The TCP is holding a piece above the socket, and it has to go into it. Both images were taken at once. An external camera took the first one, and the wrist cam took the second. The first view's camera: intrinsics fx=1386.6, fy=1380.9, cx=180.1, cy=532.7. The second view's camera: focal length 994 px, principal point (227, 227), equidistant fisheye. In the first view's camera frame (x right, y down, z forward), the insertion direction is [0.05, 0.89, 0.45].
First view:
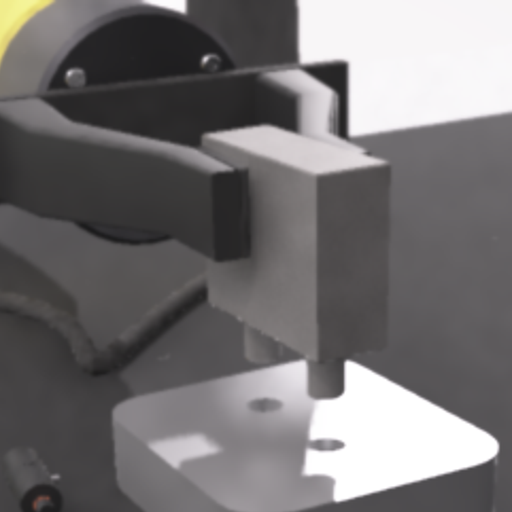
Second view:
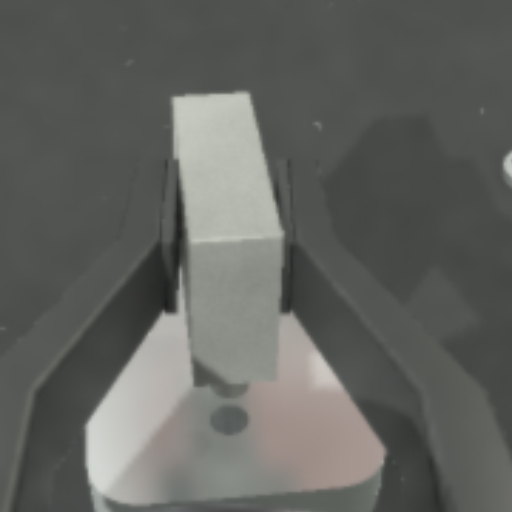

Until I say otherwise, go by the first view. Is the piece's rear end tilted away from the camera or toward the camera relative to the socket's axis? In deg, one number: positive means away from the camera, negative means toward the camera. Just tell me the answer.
0

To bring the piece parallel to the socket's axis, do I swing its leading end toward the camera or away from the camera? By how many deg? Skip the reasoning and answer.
0°

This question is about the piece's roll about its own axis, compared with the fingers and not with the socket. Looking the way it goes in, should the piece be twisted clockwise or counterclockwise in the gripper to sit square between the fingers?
It should be twisted clockwise in the gripper.

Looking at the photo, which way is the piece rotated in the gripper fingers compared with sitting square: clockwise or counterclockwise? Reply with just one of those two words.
counterclockwise

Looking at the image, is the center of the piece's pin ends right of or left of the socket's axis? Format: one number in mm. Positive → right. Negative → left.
-0.1
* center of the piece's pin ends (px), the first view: (293, 375)
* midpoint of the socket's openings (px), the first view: (294, 424)
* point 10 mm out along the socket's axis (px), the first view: (294, 378)
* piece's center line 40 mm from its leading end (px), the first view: (290, 178)
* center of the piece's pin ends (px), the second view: (223, 340)
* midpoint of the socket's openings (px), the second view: (223, 374)
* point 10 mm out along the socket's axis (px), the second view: (223, 341)
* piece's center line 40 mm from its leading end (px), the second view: (222, 184)
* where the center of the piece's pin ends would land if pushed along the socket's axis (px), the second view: (223, 374)
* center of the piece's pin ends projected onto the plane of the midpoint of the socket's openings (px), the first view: (294, 423)
